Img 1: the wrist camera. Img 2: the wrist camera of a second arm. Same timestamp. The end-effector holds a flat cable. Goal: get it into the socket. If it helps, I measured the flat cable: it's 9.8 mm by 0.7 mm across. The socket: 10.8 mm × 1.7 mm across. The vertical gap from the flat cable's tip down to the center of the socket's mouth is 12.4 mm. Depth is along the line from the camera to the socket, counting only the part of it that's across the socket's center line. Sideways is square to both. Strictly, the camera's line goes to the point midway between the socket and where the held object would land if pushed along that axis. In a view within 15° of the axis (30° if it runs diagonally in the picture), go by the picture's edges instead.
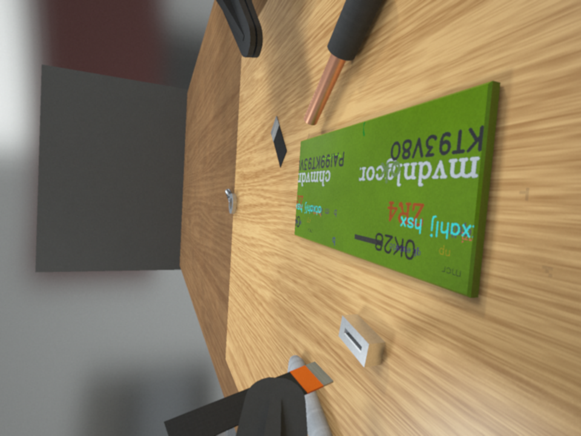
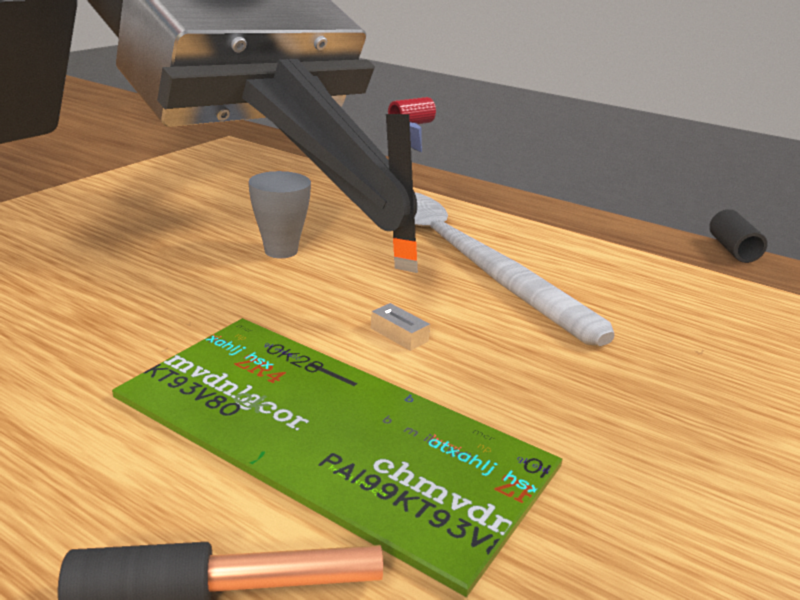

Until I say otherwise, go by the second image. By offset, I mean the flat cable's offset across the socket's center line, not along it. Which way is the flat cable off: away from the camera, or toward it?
away
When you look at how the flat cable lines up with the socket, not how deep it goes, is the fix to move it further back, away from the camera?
No
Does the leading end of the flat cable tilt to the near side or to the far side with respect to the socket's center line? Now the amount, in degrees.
11.6 degrees to the near side
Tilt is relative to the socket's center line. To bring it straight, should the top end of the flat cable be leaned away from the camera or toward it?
Lean it 11.6 degrees toward the camera.
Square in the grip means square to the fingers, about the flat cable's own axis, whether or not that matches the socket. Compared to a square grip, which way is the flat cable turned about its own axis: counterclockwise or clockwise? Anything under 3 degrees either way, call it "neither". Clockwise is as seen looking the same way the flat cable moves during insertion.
neither
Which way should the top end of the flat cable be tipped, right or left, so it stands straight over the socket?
It should be tipped right.
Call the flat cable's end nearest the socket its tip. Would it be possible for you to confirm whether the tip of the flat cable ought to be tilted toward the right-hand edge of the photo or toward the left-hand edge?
It ought to be tilted toward the left-hand edge.
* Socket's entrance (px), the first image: (352, 339)
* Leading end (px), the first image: (323, 371)
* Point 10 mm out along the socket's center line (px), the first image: (326, 342)
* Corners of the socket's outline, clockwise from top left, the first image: (345, 328), (361, 347), (360, 351), (344, 333)
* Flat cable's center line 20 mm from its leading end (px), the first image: (269, 394)
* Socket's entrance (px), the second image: (400, 317)
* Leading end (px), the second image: (406, 270)
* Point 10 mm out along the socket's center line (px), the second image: (402, 289)
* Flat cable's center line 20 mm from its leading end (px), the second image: (402, 208)
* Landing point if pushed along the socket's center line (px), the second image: (403, 304)
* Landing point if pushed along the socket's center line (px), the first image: (356, 366)
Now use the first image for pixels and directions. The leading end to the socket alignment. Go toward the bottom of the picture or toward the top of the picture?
Up
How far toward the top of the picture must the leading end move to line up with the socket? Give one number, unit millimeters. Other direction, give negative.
8.6
